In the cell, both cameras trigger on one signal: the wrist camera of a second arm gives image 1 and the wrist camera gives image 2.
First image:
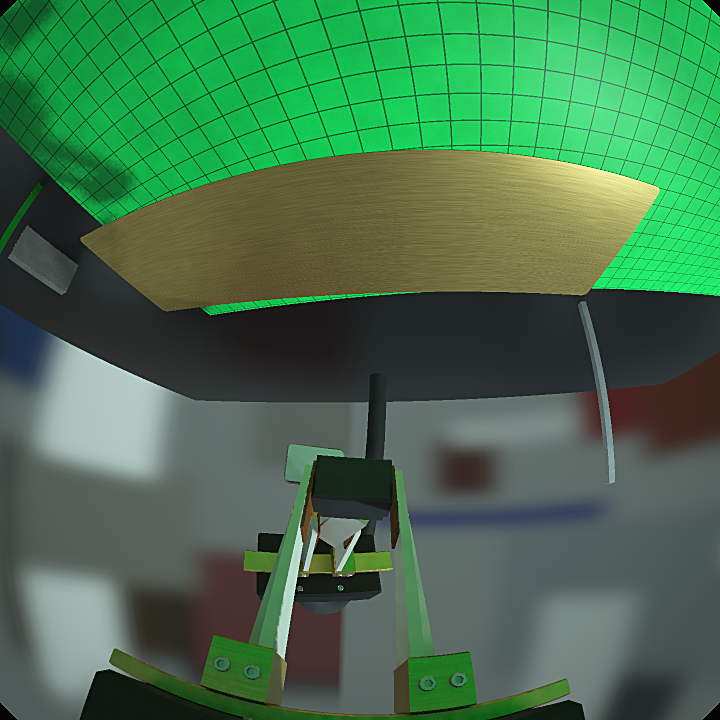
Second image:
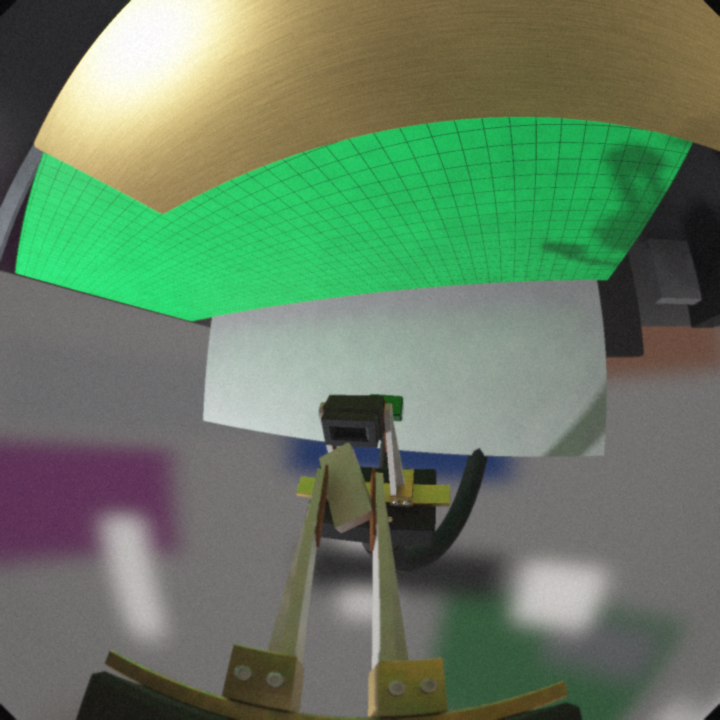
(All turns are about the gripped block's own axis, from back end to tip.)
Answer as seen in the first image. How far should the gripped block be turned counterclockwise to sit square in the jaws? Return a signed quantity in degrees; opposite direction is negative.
31
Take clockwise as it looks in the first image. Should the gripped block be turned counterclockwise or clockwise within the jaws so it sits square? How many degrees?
Counterclockwise, 31°
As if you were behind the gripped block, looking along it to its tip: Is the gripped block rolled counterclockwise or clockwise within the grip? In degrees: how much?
Counterclockwise, 31°
